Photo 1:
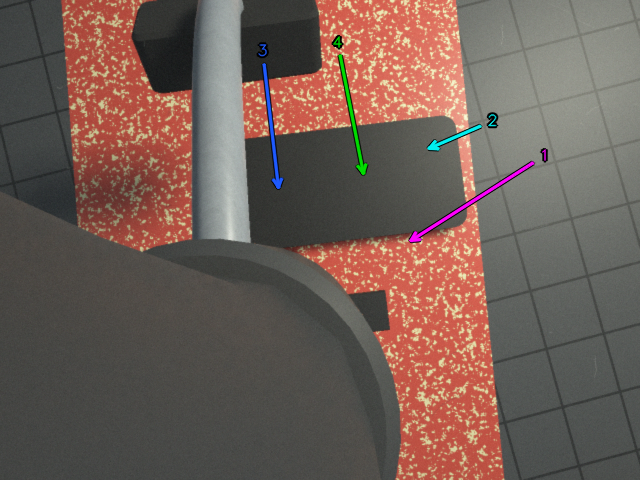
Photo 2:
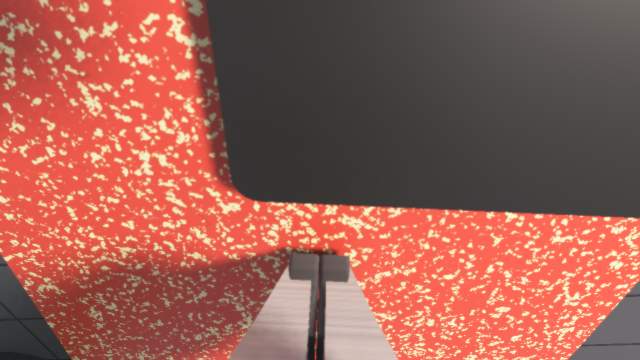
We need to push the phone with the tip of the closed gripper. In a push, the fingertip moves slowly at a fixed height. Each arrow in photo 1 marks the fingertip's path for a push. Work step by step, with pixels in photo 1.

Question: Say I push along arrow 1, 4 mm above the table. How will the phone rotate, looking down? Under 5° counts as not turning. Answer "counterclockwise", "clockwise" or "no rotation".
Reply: Center of mass: (344, 184)
Path: (532, 163) to (411, 240)
Looking along the push, its line passes 49 mm left of the center of mass.
Pushing on the left turns it clockwise.
Answer: clockwise
